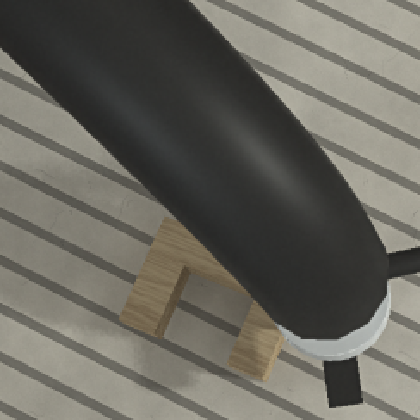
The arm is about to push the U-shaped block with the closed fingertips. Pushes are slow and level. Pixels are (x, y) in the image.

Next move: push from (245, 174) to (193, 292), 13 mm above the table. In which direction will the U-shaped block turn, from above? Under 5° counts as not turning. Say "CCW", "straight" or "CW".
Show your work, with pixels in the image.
In the image, it goes mostly down.
The center of mass is at (219, 291).
The push's line passes left of the center of mass.
Pushing down, left of the center of mass, turns it counterclockwise.
Answer: CCW
